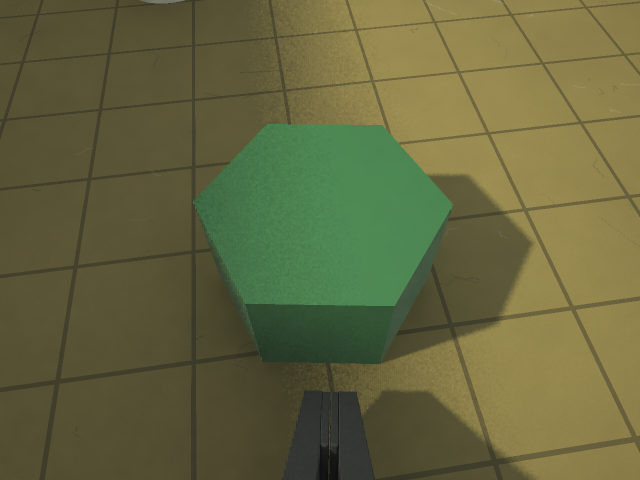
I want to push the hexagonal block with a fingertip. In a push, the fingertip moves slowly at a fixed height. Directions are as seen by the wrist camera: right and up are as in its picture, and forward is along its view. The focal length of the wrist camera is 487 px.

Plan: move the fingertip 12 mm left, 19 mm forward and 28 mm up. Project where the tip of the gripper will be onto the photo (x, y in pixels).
(287, 304)

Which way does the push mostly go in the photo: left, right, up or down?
up

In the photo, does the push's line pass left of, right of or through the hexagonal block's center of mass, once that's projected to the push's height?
Left of it

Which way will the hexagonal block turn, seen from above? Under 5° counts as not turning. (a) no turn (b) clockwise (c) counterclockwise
b

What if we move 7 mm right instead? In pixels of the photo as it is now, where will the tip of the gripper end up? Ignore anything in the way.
(357, 430)

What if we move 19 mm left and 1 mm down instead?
(251, 432)
